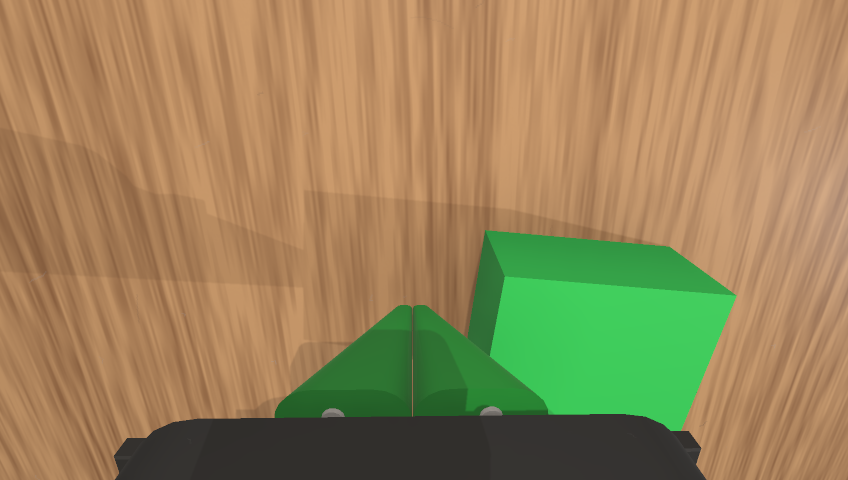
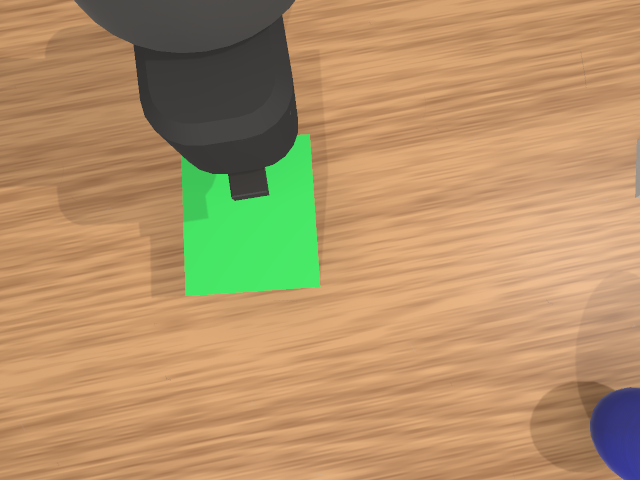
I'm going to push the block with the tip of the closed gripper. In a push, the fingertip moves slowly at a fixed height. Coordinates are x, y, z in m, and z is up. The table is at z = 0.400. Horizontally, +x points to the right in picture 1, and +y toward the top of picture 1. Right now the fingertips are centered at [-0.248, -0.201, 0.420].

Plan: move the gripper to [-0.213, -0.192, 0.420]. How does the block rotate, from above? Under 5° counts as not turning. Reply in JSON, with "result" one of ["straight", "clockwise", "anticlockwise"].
{"result": "clockwise"}

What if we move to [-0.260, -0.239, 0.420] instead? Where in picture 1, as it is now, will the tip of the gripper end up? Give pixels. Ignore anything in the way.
[382, 401]
